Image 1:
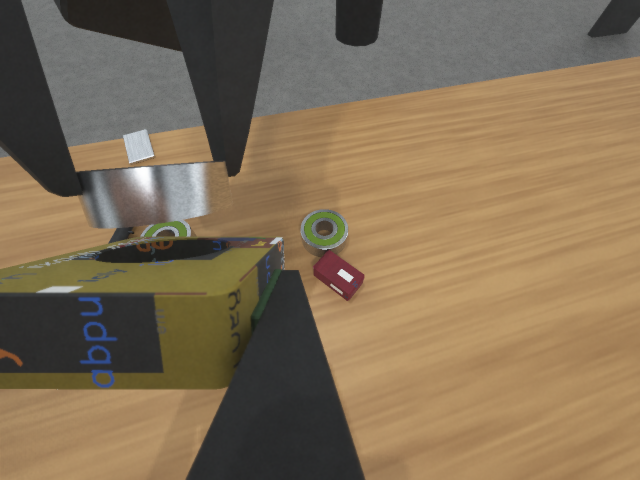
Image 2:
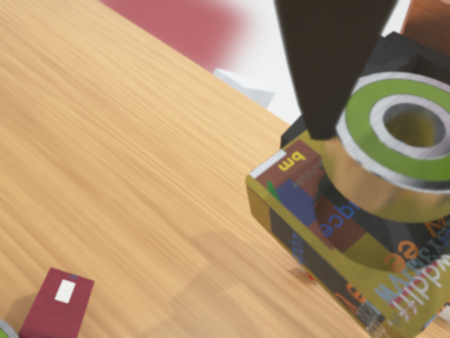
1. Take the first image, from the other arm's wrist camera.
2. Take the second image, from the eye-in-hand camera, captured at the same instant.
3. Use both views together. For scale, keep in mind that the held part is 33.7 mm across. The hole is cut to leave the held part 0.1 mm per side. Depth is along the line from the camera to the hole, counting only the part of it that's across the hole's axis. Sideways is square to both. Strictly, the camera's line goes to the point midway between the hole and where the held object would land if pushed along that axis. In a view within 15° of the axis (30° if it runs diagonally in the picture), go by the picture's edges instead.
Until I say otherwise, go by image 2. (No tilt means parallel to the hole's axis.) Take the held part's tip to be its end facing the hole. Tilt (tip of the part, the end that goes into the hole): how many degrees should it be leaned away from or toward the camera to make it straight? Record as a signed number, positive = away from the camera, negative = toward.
5°

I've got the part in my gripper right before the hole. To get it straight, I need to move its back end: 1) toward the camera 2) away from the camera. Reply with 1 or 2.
1

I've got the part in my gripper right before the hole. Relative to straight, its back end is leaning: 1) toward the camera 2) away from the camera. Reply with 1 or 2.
2

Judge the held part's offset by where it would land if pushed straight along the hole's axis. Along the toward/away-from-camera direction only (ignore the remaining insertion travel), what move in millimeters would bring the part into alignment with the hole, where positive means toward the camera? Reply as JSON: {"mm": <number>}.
{"mm": 6.1}

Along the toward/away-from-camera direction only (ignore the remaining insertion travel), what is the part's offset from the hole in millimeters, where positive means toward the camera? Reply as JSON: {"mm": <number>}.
{"mm": -6.1}

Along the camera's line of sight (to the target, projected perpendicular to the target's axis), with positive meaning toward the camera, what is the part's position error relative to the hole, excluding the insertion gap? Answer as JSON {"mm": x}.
{"mm": -6.1}

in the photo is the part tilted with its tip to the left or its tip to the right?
left

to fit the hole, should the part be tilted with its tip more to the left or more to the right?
right

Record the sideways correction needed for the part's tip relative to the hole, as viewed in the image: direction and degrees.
Right, 7°
